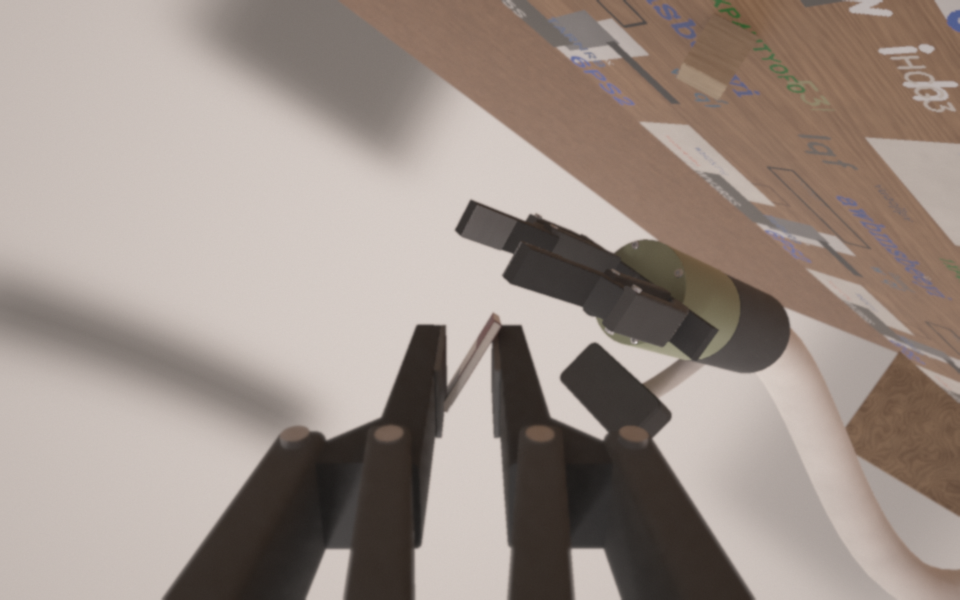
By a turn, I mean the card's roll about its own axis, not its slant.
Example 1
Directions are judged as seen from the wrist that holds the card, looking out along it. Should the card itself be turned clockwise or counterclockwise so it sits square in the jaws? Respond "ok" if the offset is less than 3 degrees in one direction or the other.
counterclockwise
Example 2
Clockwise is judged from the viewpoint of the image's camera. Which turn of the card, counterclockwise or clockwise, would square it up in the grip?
counterclockwise
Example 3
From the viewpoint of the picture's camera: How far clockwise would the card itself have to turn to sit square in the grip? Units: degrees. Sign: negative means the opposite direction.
-31.6
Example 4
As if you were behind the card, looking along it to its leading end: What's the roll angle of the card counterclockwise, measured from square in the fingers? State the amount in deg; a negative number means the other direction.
-31.6
